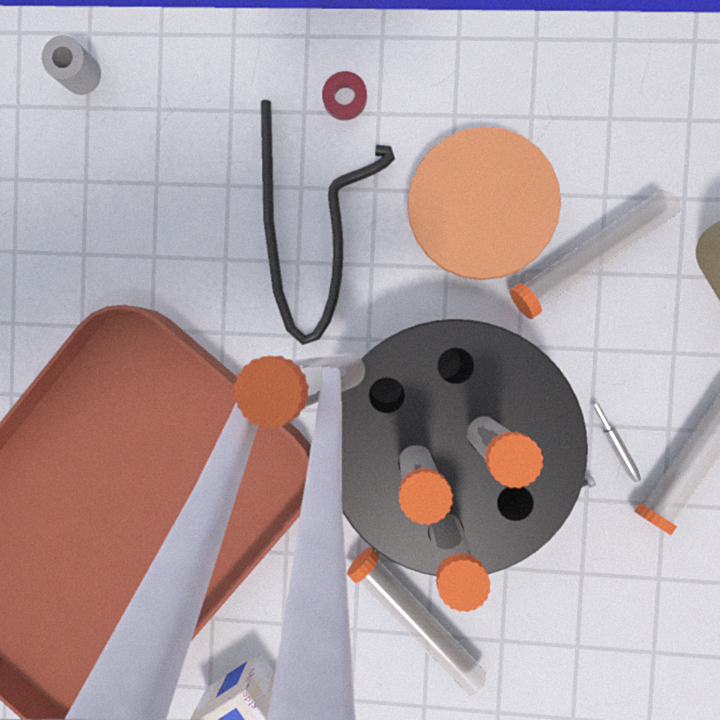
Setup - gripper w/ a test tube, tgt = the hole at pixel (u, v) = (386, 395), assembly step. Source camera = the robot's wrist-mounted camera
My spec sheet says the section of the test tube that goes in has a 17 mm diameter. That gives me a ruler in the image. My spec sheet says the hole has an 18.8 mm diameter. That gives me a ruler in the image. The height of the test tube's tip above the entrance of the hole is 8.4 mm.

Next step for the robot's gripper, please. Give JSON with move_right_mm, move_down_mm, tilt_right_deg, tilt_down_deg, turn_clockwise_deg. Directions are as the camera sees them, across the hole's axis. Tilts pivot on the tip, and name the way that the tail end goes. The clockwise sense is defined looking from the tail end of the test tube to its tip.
{"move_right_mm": 18.9, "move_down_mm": 13.3, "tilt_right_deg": 9, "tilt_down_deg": -1, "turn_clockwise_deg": 0}
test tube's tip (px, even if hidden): (348, 370)
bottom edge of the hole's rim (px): (386, 413)
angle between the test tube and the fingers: 31 degrees
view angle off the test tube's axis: 14 degrees
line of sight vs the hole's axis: 6 degrees
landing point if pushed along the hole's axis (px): (350, 369)
